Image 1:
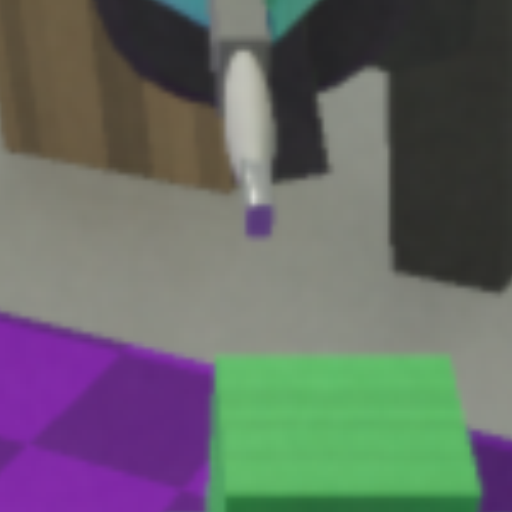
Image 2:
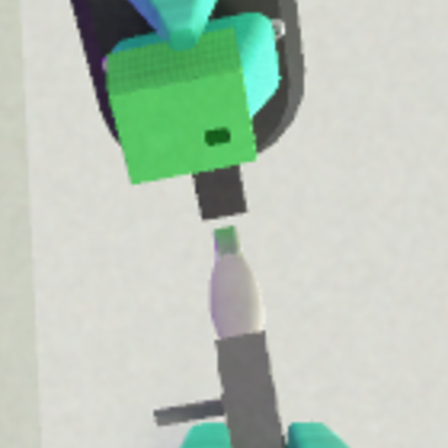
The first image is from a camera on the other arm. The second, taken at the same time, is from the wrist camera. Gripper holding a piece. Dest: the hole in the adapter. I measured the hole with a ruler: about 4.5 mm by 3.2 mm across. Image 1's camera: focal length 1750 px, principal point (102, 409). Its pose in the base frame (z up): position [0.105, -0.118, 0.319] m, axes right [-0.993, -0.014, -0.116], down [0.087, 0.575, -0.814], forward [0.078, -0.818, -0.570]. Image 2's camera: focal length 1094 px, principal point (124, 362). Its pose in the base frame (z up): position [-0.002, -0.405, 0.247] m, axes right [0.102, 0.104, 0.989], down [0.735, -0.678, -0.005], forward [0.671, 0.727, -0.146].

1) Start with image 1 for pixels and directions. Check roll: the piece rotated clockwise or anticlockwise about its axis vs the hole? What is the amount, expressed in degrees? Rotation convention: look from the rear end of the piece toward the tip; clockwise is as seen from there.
Can't tell exactly from this view: probably between 19.0 deg clockwise and 15.0 deg anticlockwise. A closer look or another angle would help.

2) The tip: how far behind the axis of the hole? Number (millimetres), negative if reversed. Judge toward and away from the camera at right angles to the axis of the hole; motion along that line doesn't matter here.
1

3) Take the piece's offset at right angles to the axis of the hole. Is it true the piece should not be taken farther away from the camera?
Yes
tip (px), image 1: (259, 221)
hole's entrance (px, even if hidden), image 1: (292, 412)
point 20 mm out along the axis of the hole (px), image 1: (274, 264)
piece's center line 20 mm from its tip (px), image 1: (246, 107)
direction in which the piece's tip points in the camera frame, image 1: [0.00, 0.67, -0.74]
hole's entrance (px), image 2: (217, 136)
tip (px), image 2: (225, 233)
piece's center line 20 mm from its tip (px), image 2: (237, 313)
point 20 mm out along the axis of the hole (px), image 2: (227, 200)
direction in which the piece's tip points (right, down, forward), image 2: [-0.02, -0.67, 0.74]
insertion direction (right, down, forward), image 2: [-0.02, -0.67, 0.74]
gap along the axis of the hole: 28 mm
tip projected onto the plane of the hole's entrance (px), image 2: (212, 141)
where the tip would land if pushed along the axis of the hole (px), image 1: (282, 421)
